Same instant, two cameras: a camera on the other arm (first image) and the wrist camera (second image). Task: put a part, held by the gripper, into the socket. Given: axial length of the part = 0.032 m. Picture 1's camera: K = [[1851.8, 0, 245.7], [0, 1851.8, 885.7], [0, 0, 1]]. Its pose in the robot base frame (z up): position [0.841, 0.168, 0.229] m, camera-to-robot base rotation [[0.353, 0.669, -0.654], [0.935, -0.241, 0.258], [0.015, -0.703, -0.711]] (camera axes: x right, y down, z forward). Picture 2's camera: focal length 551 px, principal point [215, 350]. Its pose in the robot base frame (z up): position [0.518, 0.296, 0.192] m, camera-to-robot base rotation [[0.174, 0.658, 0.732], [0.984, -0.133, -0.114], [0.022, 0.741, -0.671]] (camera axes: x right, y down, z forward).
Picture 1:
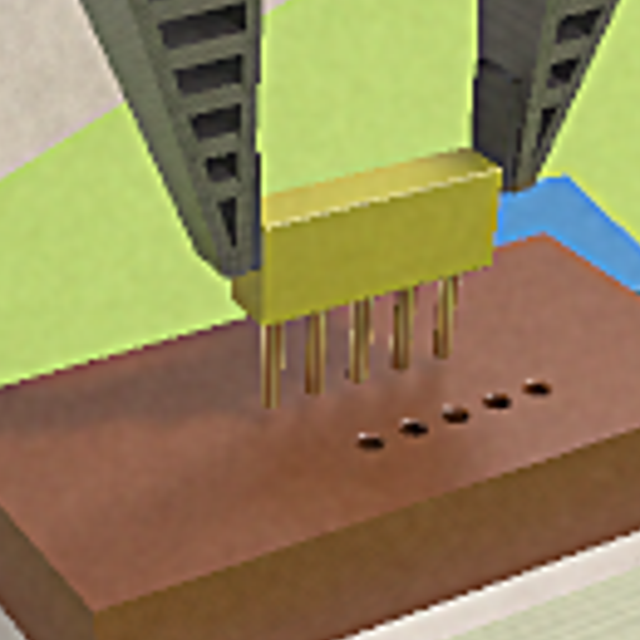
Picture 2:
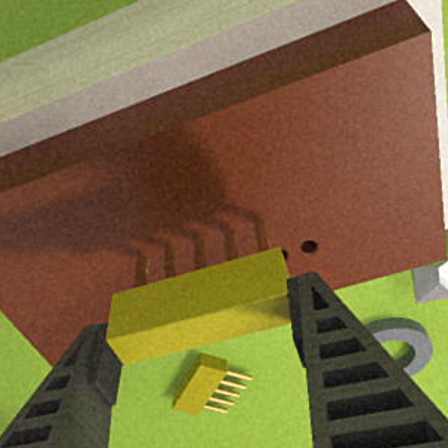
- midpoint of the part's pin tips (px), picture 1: [357, 378]
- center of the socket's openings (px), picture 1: [455, 414]
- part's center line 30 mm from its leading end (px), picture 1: [369, 194]
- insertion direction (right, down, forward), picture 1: [-0.02, 0.70, 0.71]
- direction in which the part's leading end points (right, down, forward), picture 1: [-0.02, 0.70, 0.71]
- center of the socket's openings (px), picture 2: [251, 265]
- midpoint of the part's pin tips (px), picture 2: [200, 243]
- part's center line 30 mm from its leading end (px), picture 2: [200, 327]
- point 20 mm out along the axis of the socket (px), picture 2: [256, 317]
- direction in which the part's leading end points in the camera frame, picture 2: [-0.02, -0.74, 0.67]
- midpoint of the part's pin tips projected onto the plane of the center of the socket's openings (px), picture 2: [199, 237]
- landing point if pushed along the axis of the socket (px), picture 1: [357, 390]

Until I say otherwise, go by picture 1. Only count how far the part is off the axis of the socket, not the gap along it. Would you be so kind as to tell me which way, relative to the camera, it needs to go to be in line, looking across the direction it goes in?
Toward the camera

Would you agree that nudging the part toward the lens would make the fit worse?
No

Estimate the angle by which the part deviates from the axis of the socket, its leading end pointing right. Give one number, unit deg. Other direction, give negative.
0

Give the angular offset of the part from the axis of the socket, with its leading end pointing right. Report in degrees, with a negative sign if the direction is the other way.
0

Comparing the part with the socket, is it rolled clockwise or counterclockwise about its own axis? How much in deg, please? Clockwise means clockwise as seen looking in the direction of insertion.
clockwise, 1 degree

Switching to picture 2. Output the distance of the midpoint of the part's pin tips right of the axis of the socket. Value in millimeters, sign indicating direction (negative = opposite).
-13
